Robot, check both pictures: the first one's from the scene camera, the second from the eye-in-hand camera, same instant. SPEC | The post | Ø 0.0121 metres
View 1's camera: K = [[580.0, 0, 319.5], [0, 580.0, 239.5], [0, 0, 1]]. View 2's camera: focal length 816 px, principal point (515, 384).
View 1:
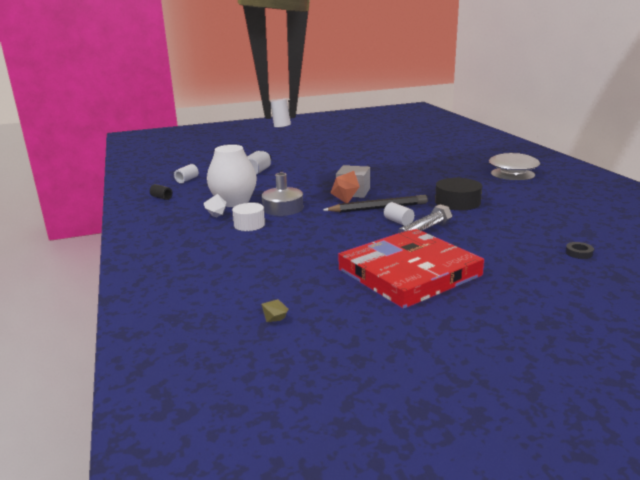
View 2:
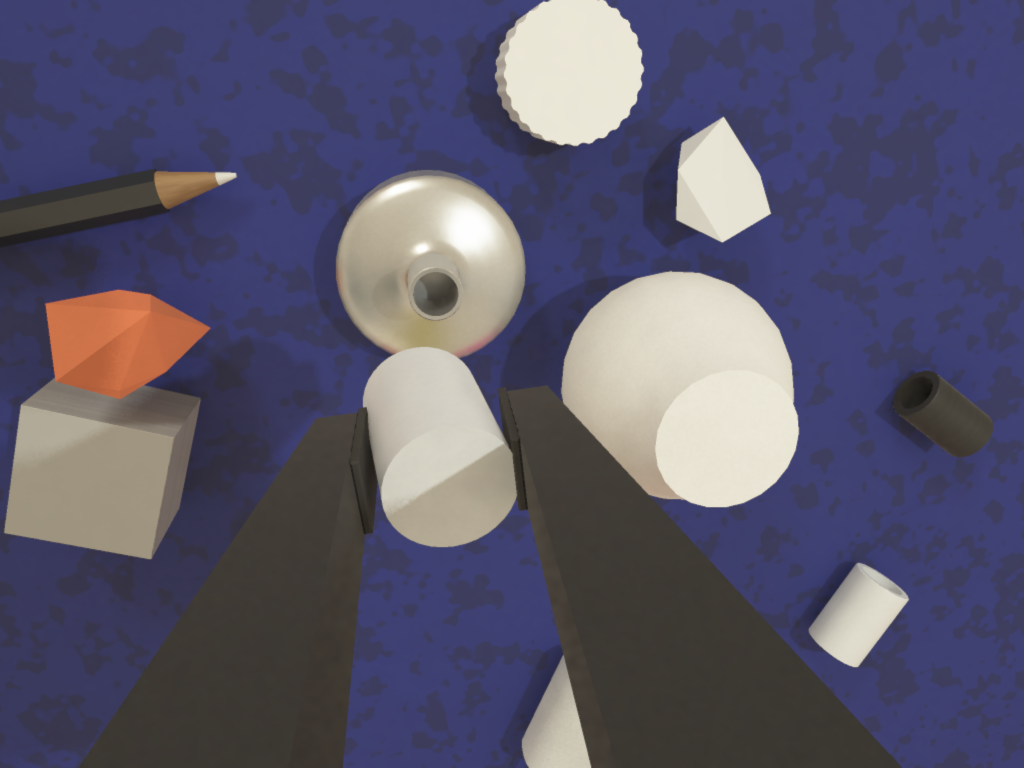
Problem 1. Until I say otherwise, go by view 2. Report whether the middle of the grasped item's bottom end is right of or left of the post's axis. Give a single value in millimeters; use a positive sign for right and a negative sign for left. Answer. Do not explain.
-5

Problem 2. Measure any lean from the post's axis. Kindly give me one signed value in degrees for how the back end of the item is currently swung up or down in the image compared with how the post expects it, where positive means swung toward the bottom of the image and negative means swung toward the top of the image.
+5°

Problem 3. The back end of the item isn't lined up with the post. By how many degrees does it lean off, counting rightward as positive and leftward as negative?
+7°

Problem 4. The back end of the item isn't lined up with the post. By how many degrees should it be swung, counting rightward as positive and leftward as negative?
-7°

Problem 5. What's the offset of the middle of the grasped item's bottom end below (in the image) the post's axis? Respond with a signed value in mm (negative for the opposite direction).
5

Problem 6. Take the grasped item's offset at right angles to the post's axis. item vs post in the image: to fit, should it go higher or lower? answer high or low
high
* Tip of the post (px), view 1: (281, 174)
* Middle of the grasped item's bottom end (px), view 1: (282, 125)
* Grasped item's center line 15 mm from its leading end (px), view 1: (280, 111)
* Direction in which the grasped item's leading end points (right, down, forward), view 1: [0.15, 0.94, 0.32]
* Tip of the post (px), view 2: (435, 294)
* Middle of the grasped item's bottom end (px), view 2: (420, 399)
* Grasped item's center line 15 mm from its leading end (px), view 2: (436, 443)
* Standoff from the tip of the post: 54 mm
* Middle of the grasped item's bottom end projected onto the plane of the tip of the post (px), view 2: (415, 315)
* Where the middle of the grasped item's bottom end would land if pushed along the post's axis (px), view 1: (285, 172)

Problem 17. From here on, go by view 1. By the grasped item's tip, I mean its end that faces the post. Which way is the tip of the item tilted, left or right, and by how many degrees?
Right, 7 degrees

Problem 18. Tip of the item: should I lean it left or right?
Left.

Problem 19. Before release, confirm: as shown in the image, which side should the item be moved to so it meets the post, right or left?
Left
